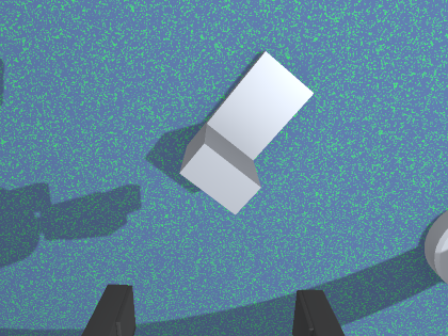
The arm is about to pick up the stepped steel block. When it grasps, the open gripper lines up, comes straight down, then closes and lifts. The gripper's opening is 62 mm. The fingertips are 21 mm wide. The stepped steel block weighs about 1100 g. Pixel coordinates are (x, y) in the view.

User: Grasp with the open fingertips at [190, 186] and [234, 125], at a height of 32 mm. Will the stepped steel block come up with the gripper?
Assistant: Yes
